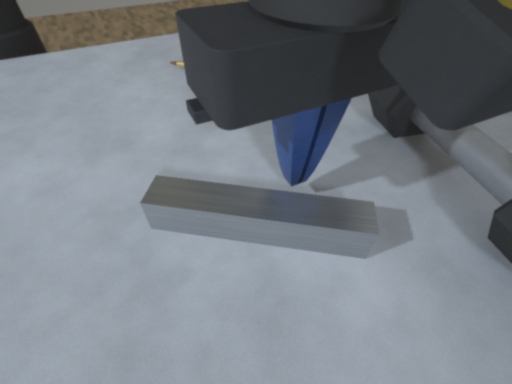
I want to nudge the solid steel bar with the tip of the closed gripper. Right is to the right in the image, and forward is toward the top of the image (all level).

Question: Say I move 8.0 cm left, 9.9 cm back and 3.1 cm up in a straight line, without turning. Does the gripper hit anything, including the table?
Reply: Yes.
